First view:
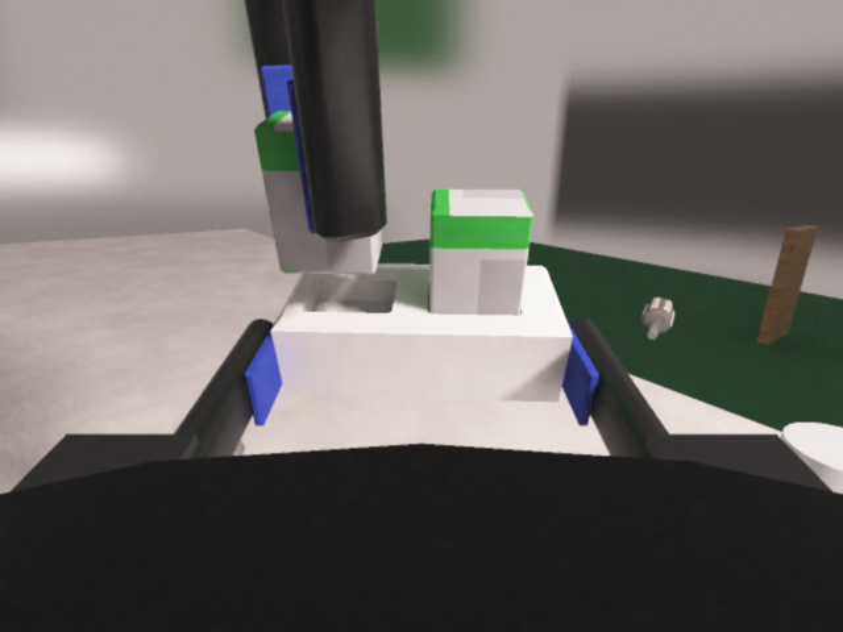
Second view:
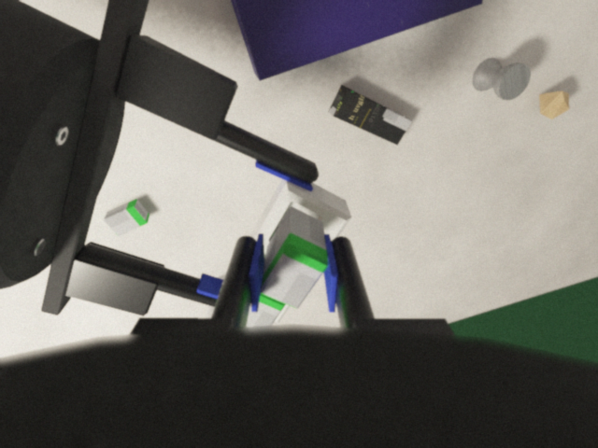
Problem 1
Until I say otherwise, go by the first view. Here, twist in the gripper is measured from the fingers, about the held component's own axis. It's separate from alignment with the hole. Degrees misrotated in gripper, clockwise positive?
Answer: +28°
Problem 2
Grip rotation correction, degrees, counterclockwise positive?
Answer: +28°
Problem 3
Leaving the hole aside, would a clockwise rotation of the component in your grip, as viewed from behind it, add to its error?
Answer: Yes
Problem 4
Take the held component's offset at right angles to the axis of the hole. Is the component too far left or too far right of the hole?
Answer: left
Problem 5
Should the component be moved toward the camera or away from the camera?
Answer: away from the camera
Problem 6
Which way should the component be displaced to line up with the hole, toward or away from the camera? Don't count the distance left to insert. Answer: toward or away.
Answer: away
